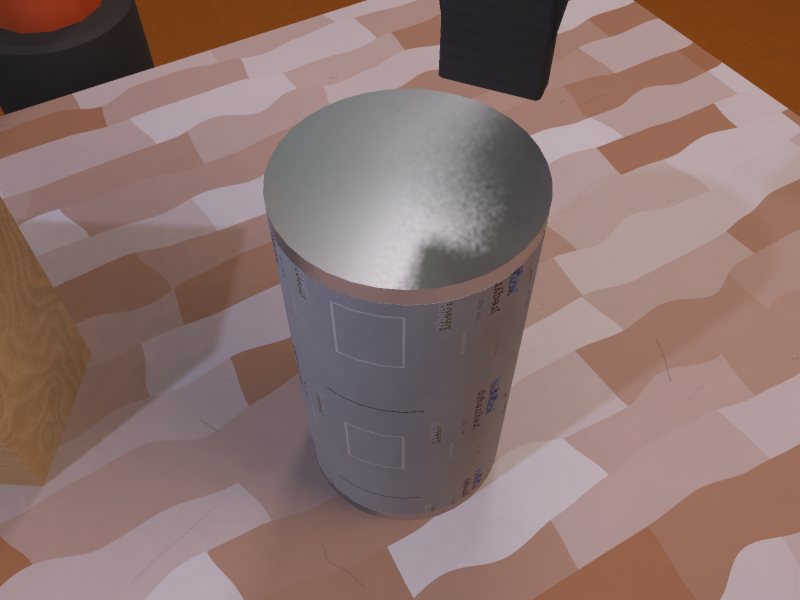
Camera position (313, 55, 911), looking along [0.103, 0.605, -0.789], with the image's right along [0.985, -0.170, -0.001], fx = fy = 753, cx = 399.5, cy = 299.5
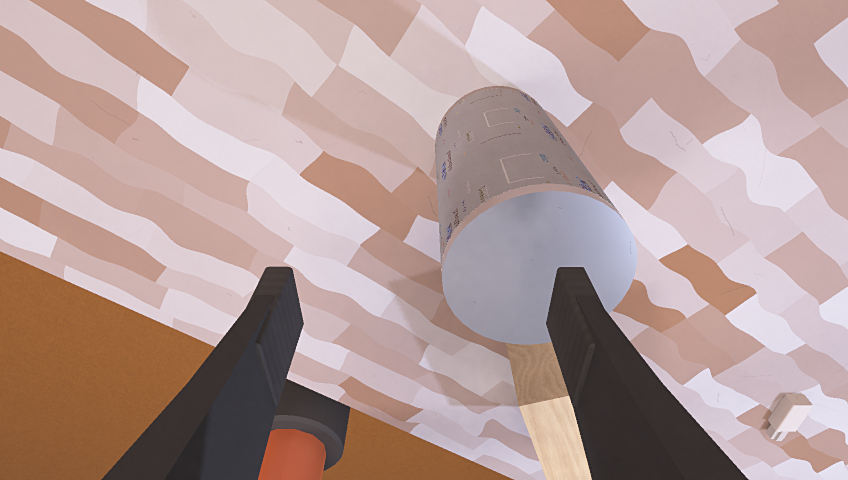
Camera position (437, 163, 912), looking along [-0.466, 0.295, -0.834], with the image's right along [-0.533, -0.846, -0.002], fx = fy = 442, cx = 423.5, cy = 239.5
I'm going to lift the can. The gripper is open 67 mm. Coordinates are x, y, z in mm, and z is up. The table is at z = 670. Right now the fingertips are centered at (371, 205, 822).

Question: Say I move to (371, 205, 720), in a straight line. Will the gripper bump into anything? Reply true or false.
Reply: true

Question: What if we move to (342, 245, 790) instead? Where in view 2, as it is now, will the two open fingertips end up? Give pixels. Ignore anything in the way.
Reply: (288, 334) and (463, 334)

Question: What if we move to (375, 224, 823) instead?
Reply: (234, 317) and (479, 317)

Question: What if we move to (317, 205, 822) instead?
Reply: (410, 405) and (617, 405)

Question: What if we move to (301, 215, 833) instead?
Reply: (408, 471) and (614, 471)

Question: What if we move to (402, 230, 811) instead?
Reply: (161, 236) and (408, 236)

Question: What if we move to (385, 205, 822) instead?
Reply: (262, 260) and (528, 260)

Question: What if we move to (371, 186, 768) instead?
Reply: (375, 175) and (563, 175)
